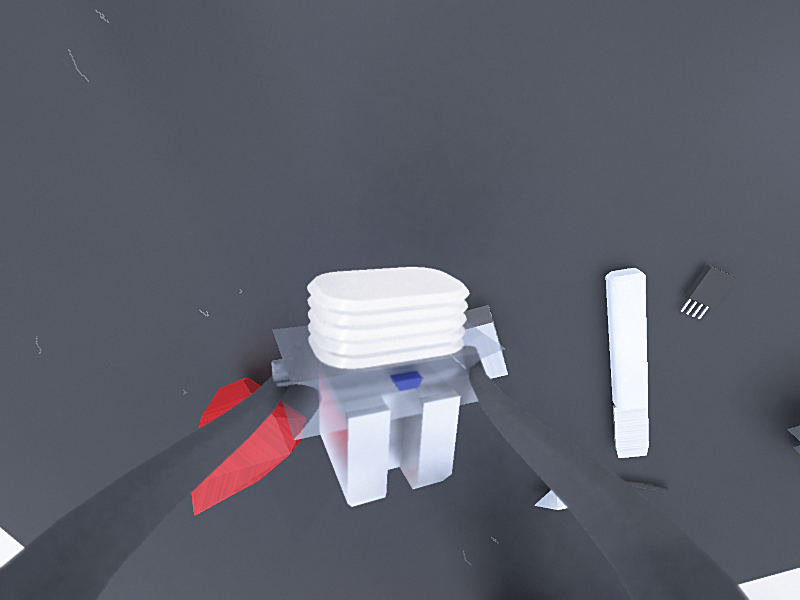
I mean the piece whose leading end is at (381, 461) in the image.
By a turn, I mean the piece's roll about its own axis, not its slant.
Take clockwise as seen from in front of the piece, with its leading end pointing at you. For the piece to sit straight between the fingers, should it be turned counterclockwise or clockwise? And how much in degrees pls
23° counterclockwise
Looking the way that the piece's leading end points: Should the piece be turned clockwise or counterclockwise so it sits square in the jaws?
clockwise
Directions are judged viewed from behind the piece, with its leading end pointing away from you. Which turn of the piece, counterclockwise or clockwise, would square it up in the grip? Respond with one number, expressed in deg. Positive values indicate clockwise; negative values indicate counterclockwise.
23
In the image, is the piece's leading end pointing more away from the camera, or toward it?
away
